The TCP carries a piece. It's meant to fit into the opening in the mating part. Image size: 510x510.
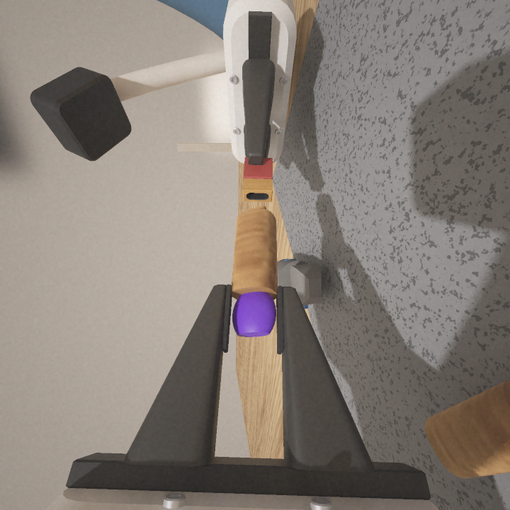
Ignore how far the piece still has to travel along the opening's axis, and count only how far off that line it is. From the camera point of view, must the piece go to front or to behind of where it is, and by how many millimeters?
To behind, 2.1 mm

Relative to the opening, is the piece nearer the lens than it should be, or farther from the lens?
Nearer

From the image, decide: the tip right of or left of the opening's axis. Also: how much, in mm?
left, 0.1 mm

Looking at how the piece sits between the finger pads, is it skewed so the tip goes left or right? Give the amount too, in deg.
left, 0.1°

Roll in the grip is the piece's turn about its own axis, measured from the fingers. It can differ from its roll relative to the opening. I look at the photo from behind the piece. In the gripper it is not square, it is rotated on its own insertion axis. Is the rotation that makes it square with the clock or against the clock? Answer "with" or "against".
with

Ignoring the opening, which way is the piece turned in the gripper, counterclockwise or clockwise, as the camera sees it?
It's turned counterclockwise in the gripper.

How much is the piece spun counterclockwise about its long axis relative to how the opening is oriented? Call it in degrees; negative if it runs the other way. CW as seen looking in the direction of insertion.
24.6

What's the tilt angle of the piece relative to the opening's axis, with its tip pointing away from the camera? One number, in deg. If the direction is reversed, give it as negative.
0.5

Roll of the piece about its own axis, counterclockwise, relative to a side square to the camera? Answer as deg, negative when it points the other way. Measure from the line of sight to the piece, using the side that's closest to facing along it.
24.5

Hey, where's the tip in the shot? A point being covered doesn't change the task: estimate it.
(256, 209)

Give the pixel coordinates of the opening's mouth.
(257, 196)

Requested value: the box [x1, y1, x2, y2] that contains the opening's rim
[246, 193, 268, 199]

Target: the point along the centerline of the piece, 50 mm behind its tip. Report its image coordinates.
(253, 309)

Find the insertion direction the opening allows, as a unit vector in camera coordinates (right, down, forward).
[0.03, -0.87, 0.50]

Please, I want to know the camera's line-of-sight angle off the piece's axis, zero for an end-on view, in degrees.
49.5°

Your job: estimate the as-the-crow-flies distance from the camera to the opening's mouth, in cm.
13.4 cm

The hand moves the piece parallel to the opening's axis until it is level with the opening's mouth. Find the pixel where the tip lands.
(257, 193)

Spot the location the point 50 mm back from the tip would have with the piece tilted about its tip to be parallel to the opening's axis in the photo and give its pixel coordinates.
(253, 310)
